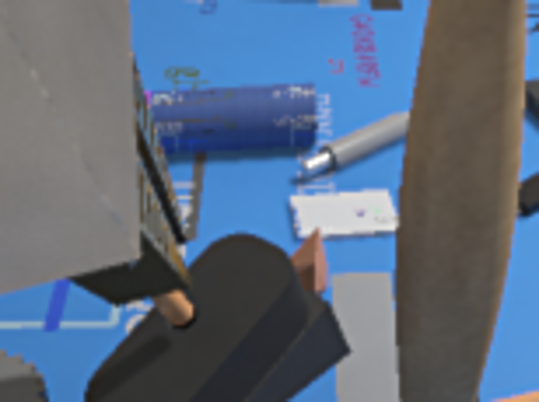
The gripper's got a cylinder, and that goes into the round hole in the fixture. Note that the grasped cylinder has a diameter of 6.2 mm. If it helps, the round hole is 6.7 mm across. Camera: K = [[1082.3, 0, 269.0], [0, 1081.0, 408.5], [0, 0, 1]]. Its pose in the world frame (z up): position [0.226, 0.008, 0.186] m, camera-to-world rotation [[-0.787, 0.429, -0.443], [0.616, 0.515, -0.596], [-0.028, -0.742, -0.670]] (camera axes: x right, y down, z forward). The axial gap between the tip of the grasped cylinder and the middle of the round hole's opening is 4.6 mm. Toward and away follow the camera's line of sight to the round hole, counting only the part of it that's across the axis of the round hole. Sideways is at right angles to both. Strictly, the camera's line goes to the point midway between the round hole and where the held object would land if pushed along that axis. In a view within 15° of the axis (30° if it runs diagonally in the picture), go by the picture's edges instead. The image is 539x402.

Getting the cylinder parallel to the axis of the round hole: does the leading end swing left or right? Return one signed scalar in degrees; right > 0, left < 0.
-8
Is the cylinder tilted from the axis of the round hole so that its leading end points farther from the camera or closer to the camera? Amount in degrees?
Unclear from this view: somewhere between 21° closer and 15° farther. A closer look or another angle would help.
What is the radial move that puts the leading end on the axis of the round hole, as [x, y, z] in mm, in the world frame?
[-0.4, -2.8, 0.3]
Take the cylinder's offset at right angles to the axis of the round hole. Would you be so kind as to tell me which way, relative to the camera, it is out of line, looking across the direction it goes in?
Toward the camera
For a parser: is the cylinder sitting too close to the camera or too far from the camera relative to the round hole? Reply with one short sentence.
It is too close to the camera.
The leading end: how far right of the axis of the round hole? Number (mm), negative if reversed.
0.3
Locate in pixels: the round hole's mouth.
(181, 317)
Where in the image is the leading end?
(180, 313)
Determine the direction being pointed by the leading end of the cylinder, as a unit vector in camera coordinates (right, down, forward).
[0.36, 0.40, 0.84]
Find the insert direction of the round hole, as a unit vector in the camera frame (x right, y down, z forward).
[0.26, 0.51, 0.82]
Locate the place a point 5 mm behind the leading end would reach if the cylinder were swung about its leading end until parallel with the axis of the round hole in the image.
(173, 301)
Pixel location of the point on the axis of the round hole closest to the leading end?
(175, 306)
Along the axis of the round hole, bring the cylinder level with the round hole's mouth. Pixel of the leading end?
(187, 324)
